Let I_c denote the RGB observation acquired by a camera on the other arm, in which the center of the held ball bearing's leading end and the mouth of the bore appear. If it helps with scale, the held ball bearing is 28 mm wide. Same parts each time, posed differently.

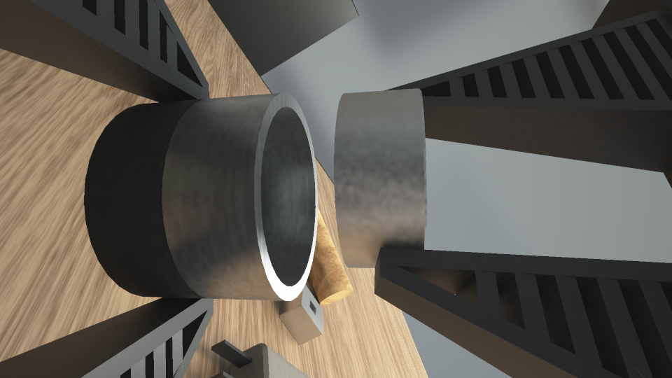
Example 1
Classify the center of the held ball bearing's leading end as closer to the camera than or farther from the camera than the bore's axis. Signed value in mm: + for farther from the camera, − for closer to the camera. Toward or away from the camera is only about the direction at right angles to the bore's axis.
1
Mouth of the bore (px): (294, 196)
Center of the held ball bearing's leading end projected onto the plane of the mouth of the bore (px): (296, 182)

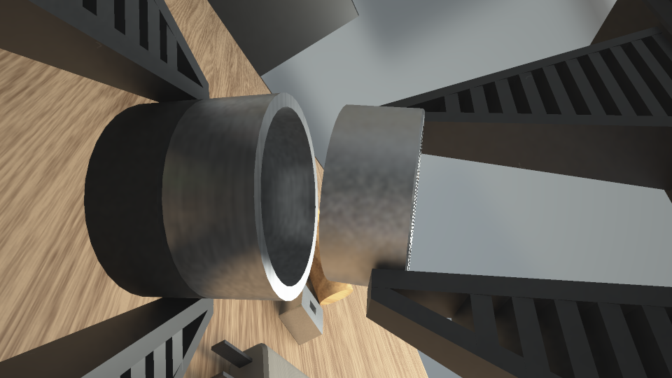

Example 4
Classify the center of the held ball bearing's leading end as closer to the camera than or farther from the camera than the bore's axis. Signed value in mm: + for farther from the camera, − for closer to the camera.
0
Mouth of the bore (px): (294, 196)
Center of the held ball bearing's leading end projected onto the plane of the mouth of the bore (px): (294, 194)
